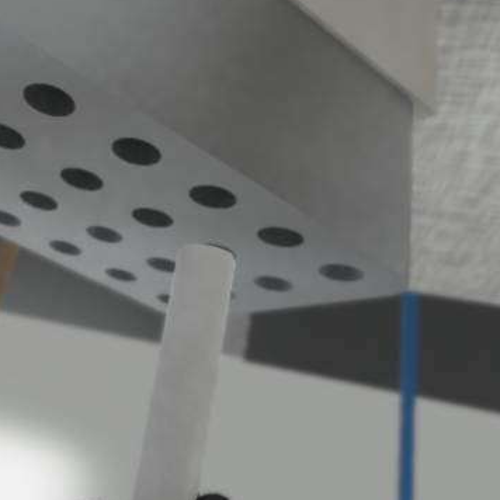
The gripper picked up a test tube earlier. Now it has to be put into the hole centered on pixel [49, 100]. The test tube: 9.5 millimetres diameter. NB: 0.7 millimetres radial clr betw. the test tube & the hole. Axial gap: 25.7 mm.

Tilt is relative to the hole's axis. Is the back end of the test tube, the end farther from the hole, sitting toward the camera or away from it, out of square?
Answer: Away from it
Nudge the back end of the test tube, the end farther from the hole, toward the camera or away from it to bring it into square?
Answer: Toward the camera
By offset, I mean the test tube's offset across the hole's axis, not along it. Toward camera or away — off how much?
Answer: 7.0 mm toward the camera.
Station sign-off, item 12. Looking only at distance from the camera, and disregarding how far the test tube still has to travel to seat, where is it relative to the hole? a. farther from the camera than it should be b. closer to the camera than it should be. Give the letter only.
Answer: b
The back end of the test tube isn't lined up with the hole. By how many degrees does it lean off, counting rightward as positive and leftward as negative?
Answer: +2°
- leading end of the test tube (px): [207, 252]
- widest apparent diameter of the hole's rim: 55 px
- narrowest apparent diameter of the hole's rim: 29 px
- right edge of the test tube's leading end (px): [232, 258]
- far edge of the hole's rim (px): [48, 115]
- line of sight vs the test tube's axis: 74°
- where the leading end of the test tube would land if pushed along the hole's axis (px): [230, 127]
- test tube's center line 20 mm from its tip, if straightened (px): [185, 370]
